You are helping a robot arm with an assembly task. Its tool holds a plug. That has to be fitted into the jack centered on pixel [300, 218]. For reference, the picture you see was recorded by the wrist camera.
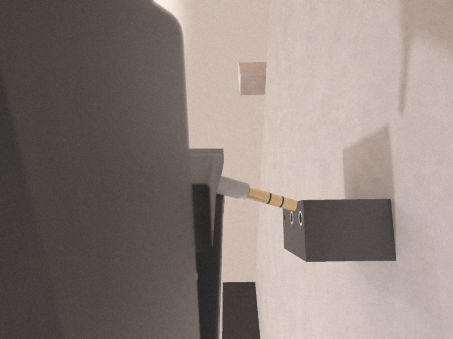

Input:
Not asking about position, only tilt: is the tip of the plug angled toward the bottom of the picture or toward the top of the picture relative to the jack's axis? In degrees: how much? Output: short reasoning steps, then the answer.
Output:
Tip at (296, 206)
30 mm back along its center line: (246, 192)
If it were straight, that would be at (241, 206)
The difference has a component of 14.0 px toward the top of the picture
At about 1.84 px/mm, that's 14.0 / 1.84 = 7.6 mm
Its tail end leans asin(7.6 / 30) = 15° that way, so its tip points toward the bottom of the picture
Answer: down, 15°
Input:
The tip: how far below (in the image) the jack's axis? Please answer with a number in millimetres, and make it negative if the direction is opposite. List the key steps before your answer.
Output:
Tip at (296, 206), jack at (300, 218)
Gap along the axis ≈ 7.0 mm
Pushed straight in, it lands at (308, 205)
Its miss has a component of 12.1 px toward the top of the picture
Scale that way ≈ 1.72 px/mm
Offset = 12.1 / 1.72 = 7.0 mm
Answer: -7.0
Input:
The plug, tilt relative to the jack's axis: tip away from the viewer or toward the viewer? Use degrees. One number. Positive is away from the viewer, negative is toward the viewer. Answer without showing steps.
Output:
16
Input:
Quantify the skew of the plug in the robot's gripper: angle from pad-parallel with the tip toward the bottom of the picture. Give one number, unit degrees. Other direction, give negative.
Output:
20
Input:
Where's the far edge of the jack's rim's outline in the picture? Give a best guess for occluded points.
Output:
(299, 218)
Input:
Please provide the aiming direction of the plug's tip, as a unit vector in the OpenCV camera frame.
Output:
[0.94, 0.28, 0.21]
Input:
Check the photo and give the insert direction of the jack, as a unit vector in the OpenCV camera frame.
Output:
[1.00, -0.01, -0.01]
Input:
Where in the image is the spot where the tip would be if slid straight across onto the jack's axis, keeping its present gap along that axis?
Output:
(289, 218)
